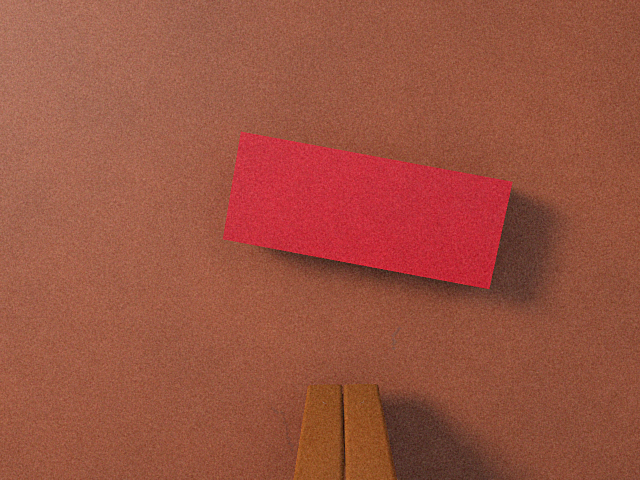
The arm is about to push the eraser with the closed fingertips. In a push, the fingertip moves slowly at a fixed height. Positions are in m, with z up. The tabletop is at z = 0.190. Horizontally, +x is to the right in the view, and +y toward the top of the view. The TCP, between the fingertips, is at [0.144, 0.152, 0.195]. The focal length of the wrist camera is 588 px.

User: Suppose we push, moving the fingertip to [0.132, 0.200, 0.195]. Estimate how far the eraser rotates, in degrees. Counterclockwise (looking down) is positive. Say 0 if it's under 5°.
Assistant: -33

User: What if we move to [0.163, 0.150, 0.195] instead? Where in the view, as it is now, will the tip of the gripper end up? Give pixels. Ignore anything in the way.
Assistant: [426, 424]
